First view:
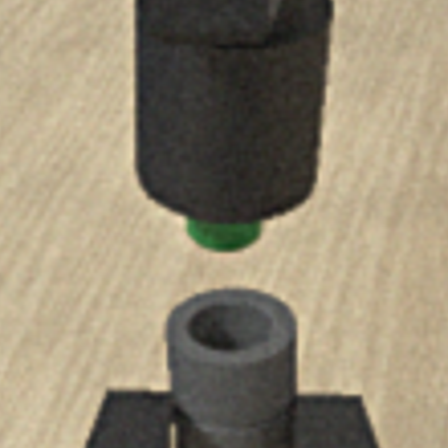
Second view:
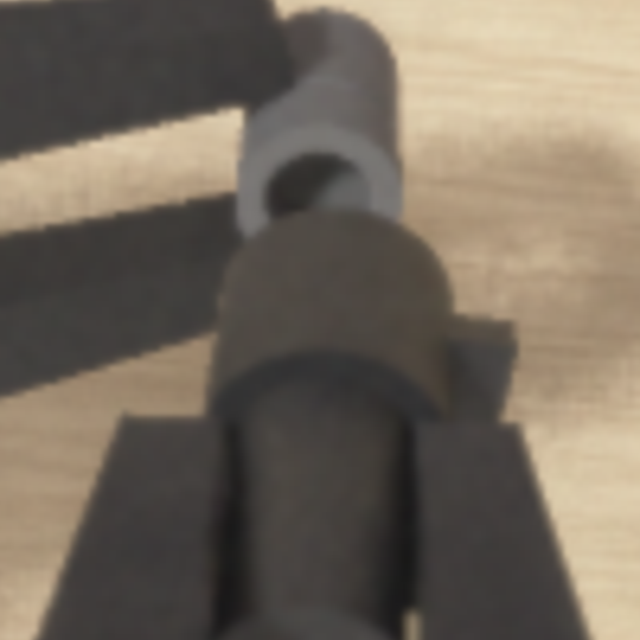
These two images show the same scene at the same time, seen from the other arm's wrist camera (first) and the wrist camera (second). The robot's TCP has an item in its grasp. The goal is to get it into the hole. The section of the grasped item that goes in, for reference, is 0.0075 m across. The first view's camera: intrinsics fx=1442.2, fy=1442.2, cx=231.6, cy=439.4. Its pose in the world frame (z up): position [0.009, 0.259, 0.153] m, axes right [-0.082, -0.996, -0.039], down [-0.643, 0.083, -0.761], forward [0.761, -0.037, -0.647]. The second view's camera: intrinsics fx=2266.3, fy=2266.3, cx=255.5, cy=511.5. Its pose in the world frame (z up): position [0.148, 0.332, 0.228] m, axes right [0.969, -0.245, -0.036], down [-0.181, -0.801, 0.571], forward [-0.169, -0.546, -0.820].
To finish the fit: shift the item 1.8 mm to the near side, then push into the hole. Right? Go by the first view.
No. Swing the item's tail end 4.1° left and 2.9° to the far side, pivoting on its tip. Then make that move, and slide it straight in.
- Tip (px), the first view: (223, 231)
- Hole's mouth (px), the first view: (230, 324)
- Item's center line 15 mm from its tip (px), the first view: (230, 92)
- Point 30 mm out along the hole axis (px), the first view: (220, 44)
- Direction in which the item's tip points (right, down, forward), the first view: [-0.04, 0.73, 0.68]
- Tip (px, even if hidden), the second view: (340, 256)
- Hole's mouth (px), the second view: (319, 202)
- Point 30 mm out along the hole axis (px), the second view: (313, 407)
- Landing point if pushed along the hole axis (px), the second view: (341, 195)
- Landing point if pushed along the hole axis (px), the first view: (227, 314)
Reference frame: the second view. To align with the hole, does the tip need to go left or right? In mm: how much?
Left, 1.7 mm
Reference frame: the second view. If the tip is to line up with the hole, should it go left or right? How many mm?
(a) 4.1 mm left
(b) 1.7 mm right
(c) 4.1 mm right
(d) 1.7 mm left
d
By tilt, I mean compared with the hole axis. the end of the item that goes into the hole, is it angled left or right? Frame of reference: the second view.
right
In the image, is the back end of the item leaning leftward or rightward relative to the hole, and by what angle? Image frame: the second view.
Leftward, 2.1°
